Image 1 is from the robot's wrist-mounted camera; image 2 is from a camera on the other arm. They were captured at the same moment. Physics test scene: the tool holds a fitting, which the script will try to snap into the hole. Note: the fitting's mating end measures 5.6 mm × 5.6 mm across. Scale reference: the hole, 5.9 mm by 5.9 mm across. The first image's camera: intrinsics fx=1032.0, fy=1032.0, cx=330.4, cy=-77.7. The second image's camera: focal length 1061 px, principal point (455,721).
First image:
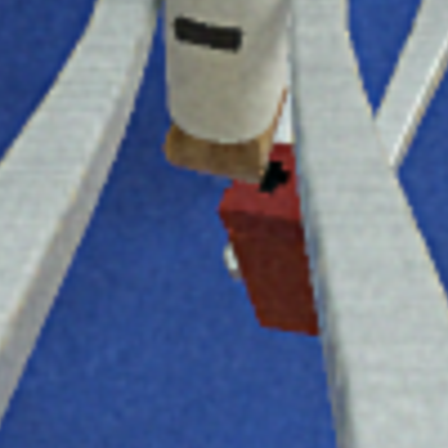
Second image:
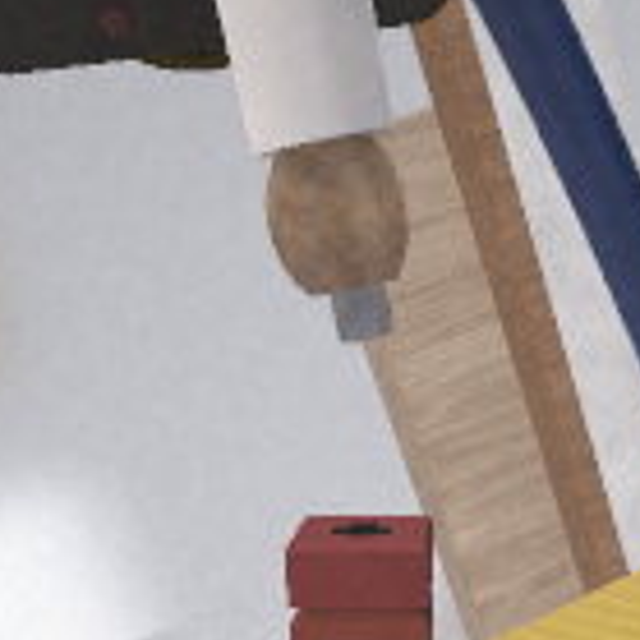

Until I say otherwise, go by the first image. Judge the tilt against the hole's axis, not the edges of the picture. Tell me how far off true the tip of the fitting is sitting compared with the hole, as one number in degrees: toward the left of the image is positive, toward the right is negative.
11°
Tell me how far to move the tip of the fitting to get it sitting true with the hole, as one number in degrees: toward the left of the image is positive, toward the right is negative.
-11°
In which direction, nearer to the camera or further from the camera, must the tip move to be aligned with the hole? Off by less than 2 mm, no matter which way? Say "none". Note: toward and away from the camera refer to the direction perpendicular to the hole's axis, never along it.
further
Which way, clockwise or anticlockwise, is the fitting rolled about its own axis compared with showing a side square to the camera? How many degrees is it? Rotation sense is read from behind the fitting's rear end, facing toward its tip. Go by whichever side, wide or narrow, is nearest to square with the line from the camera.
Can't tell exactly from this view: somewhere between 39° clockwise and 4° clockwise. I'd look again from closer, or from another side.
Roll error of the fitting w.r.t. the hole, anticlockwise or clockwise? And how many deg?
Hard to tell from this view: probably between 19° clockwise and 15° anticlockwise. I'd look again from closer, or from another side.
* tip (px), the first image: (227,170)
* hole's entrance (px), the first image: (271,176)
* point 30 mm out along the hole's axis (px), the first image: (234,51)
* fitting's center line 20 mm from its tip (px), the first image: (228,75)
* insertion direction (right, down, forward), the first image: [0.13, 0.73, 0.67]
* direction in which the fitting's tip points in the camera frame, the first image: [-0.07, 0.75, 0.66]
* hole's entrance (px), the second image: (362,529)
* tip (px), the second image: (367,337)
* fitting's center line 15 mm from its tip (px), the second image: (333,174)
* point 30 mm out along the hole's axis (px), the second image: (350,192)
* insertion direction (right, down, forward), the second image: [0.00, 0.92, 0.39]
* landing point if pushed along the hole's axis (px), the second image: (373,508)
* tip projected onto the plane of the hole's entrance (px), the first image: (250,238)
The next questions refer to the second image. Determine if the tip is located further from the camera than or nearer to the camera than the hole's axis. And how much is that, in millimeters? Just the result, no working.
10.5 mm further
